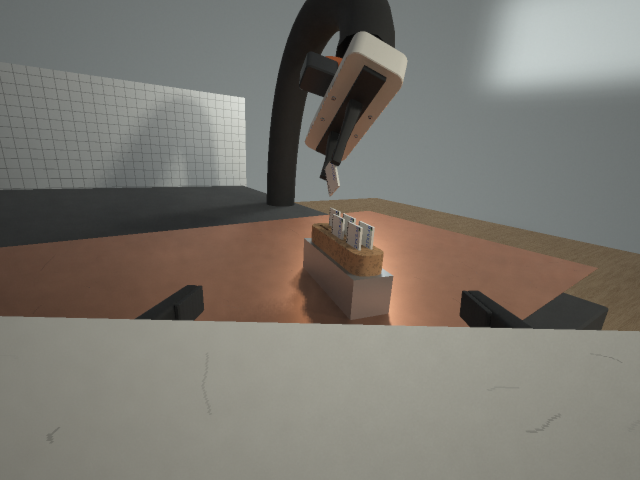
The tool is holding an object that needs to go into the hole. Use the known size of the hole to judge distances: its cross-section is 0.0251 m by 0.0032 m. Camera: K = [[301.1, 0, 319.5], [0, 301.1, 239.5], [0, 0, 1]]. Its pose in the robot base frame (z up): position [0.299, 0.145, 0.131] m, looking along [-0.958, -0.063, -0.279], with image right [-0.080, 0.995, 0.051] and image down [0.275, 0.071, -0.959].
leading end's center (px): (334, 191)
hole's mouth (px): (324, 227)
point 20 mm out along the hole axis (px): (325, 209)
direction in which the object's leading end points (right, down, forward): [0.14, 0.96, -0.26]
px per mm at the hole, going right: 0.9
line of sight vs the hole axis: 76.2°
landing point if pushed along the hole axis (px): (331, 230)
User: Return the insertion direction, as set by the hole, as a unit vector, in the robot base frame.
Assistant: [0.00, 0.00, -1.00]
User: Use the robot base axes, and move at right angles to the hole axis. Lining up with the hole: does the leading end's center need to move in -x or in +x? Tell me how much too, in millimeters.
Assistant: Can't tell exactly from this view: somewhere between 16.0 mm -x and 3.0 mm +x. I'd look again from closer, or from another side.
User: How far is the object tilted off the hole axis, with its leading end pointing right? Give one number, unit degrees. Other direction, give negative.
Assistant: 12.0
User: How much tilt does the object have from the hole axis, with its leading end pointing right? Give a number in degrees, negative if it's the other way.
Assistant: 12.0
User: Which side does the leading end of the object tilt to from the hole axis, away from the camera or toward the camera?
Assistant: toward
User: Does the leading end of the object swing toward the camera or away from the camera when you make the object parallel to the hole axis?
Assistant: away
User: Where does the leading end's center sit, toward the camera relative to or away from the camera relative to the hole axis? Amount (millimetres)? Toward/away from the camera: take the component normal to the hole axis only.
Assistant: Can't tell exactly from this view: probably between 22.0 mm toward and 3.0 mm toward. I'd look again from closer, or from another side.
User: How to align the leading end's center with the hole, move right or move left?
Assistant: left
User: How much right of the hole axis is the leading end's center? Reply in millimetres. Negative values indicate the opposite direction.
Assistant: 8.2
